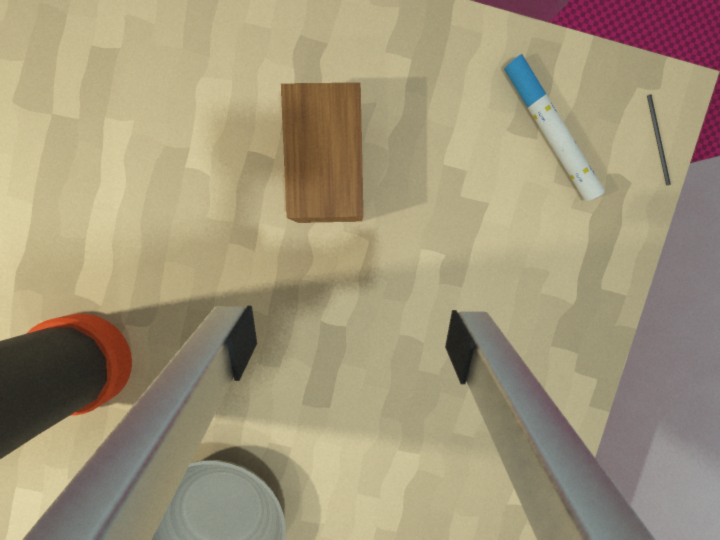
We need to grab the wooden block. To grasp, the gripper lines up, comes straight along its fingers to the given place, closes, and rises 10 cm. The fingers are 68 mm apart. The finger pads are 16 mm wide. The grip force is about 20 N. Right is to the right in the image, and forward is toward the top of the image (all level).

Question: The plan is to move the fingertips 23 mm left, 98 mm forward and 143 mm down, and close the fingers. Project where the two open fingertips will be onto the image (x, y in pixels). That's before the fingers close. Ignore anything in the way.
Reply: [282, 159] and [367, 161]

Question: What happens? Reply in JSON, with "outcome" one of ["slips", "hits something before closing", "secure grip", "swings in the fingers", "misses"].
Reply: {"outcome": "secure grip"}
